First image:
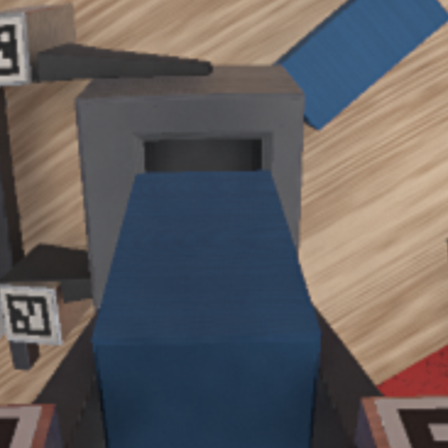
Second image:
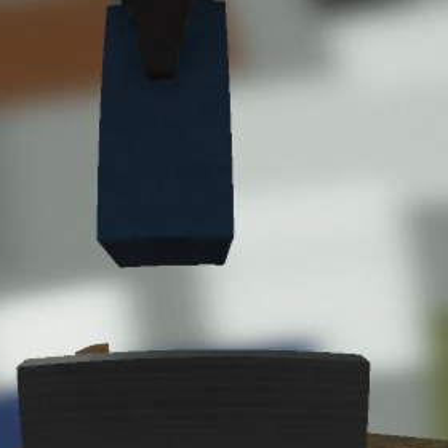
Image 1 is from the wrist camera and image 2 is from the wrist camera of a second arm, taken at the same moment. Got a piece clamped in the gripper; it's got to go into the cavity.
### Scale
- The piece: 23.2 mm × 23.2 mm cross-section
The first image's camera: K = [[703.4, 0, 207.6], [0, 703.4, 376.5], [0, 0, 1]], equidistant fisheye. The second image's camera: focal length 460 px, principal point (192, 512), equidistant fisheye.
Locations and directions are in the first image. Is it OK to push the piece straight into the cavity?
Yes. It's lined up and straight, so slide it straight in.
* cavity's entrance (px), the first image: (203, 197)
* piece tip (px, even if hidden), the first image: (204, 232)
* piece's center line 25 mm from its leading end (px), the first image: (205, 295)
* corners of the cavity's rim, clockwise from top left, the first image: (142, 143), (262, 140), (261, 249), (148, 251)
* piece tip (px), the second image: (168, 254)
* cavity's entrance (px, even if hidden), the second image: (170, 353)
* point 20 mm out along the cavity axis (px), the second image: (168, 253)
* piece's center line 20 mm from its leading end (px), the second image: (168, 163)
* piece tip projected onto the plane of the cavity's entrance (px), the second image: (170, 353)
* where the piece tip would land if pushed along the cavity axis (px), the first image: (203, 197)
